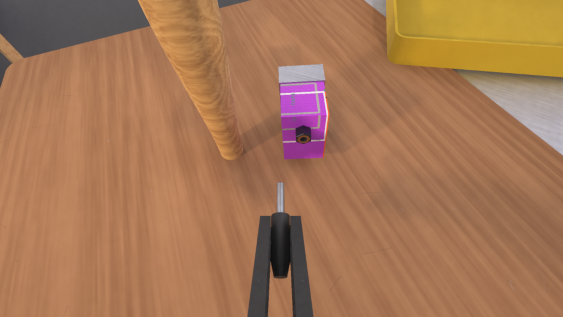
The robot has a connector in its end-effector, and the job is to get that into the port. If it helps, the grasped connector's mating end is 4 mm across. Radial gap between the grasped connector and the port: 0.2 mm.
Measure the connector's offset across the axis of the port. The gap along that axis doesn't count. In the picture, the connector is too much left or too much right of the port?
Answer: Too much left
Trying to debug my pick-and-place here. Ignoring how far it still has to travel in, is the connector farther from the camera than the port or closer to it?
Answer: Closer
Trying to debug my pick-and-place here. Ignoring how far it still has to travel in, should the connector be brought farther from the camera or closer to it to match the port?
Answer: Farther
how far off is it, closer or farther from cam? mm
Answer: closer, 7.2 mm
